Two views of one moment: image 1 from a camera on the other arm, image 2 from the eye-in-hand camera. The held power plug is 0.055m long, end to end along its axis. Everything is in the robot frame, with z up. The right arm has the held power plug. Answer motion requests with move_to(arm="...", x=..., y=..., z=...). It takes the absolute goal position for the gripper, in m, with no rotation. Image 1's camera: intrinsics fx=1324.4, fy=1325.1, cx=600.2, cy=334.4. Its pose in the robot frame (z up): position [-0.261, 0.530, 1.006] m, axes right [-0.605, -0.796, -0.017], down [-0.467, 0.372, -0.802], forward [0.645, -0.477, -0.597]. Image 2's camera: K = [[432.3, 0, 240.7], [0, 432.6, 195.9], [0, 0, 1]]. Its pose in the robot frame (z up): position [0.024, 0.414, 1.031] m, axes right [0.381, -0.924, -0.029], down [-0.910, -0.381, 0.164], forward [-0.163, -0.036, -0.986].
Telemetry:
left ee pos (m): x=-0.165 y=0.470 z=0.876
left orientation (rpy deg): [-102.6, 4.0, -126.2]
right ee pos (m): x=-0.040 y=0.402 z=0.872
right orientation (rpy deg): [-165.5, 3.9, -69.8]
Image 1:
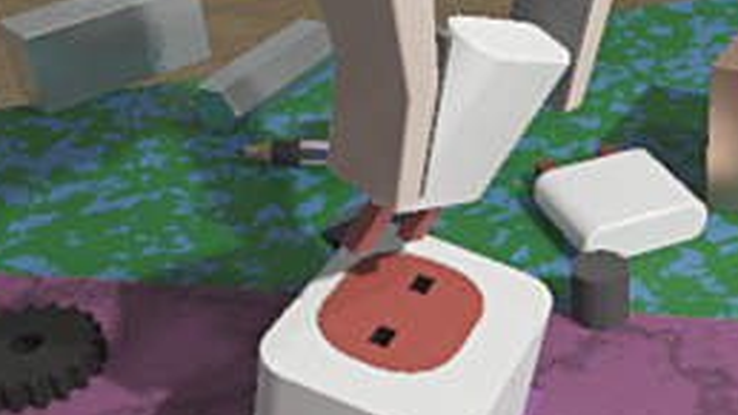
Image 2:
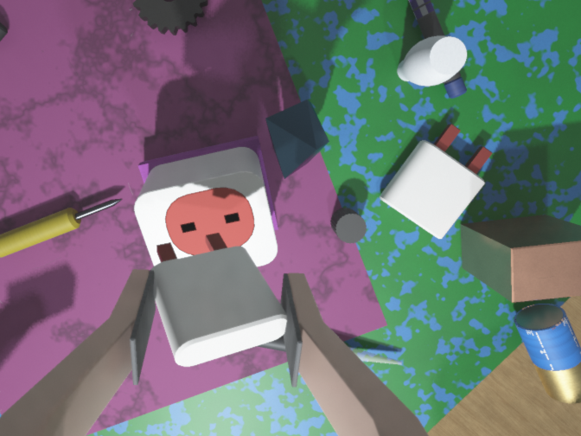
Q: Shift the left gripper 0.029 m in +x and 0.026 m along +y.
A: move_to(arm="left", x=-0.136, y=0.496, z=0.876)

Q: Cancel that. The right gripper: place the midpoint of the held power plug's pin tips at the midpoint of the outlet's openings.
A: move_to(arm="right", x=-0.034, y=0.396, z=0.848)

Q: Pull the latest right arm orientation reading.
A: [-165.5, 3.9, -69.8]
